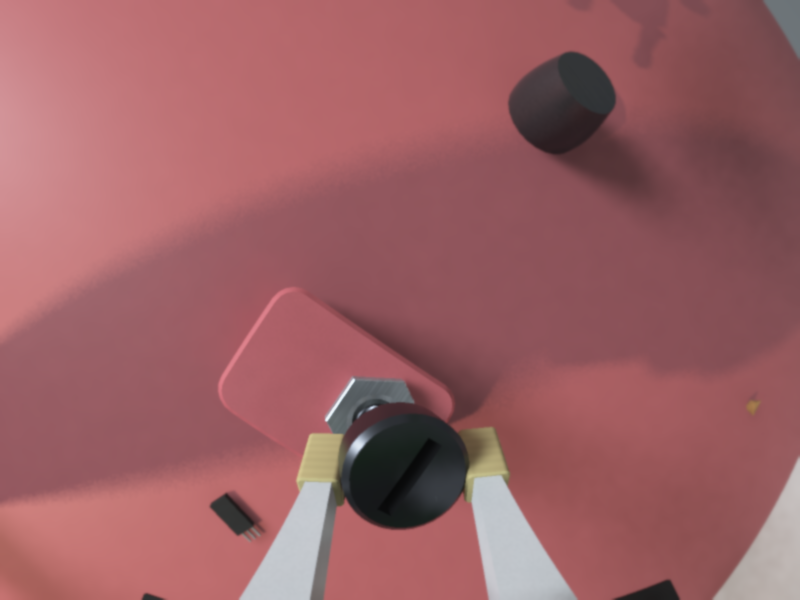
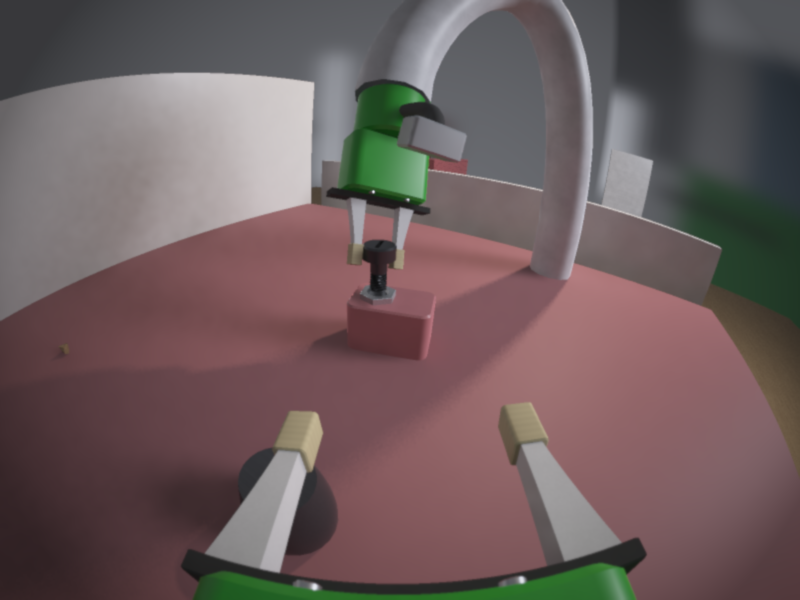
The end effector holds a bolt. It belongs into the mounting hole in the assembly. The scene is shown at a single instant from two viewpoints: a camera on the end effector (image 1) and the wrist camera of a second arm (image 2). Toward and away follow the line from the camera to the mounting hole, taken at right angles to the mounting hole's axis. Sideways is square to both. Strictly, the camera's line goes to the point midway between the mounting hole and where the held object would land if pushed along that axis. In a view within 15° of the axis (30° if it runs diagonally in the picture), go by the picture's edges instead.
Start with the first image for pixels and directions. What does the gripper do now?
It's lined up and straight, so guide it straight in.
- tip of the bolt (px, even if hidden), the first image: (377, 424)
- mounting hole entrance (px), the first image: (376, 423)
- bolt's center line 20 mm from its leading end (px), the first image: (389, 444)
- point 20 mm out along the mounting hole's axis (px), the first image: (386, 442)
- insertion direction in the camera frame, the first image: [-0.21, 0.04, 0.98]
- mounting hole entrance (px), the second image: (378, 291)
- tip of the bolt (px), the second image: (378, 289)
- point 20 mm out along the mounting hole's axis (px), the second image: (378, 271)
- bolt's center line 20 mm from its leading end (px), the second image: (378, 269)
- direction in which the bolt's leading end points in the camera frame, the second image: [-0.07, 0.88, 0.47]
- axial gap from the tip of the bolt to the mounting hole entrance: 2 mm
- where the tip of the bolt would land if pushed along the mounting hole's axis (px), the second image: (378, 291)
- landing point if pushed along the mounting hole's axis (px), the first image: (376, 423)
